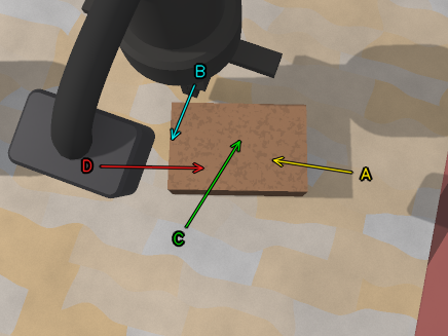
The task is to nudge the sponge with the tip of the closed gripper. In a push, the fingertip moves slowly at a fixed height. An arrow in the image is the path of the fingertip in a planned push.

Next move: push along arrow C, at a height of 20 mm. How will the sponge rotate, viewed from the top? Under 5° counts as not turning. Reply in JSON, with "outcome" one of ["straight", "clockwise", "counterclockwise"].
{"outcome": "clockwise"}
